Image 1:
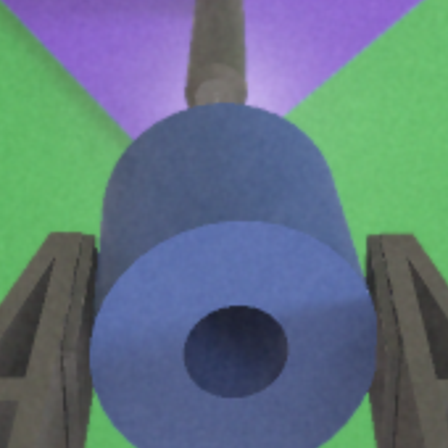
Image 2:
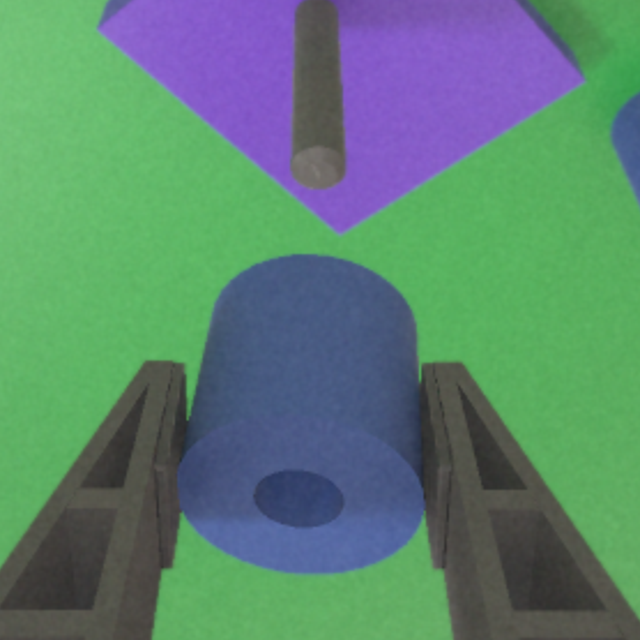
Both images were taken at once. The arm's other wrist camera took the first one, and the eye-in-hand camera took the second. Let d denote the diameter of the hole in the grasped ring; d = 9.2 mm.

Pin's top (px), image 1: (215, 98)
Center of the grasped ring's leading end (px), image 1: (220, 210)
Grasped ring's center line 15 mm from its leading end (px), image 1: (230, 302)
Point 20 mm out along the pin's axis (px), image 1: (213, 169)
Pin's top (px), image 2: (318, 175)
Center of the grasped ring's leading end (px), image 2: (313, 330)
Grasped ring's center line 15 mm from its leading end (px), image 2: (303, 440)
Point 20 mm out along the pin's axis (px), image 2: (320, 280)
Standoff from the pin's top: 28.4 mm
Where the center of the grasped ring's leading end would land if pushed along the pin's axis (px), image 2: (312, 172)
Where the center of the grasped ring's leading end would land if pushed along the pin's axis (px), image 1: (222, 101)
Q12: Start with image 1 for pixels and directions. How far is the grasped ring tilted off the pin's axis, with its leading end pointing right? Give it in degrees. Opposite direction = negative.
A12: -4
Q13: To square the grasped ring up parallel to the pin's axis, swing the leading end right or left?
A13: Right
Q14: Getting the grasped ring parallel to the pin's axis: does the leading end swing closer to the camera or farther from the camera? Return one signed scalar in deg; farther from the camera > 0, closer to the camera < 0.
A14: 3
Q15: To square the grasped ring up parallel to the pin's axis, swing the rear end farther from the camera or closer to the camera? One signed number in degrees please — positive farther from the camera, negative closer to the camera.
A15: -3
